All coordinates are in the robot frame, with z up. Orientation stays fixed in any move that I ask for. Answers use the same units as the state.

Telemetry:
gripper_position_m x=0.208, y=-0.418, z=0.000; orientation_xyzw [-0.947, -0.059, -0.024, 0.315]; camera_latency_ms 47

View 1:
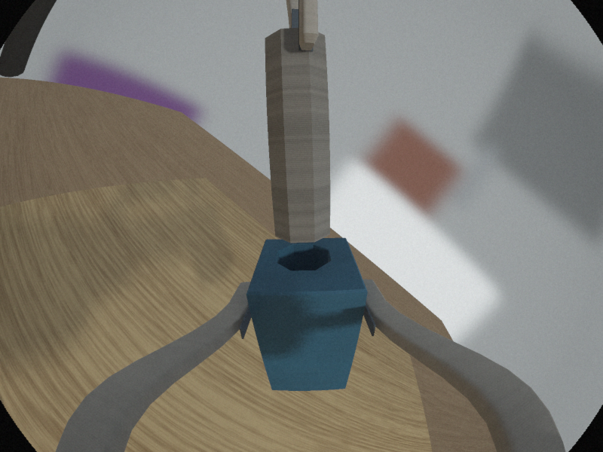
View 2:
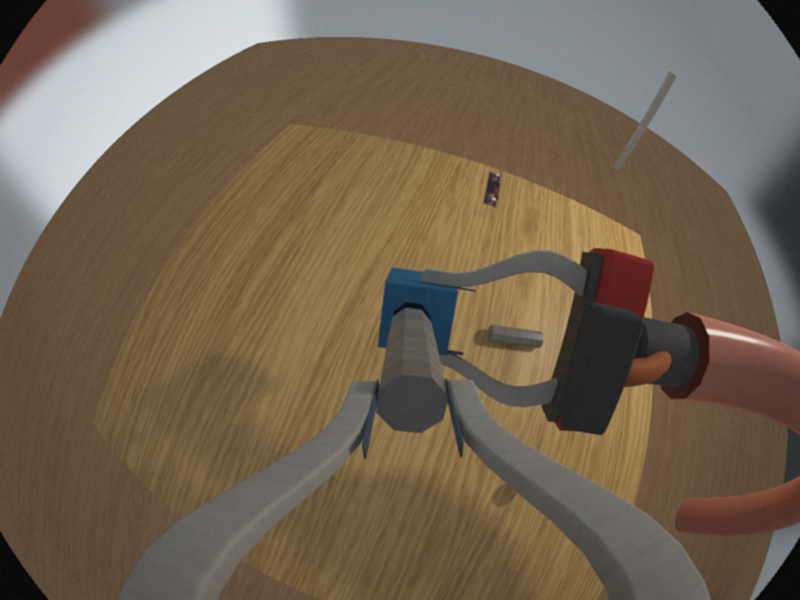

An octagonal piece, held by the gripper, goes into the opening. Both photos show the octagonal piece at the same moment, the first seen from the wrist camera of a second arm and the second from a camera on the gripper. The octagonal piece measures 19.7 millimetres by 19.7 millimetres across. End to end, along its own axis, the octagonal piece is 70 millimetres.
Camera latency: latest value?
47 ms
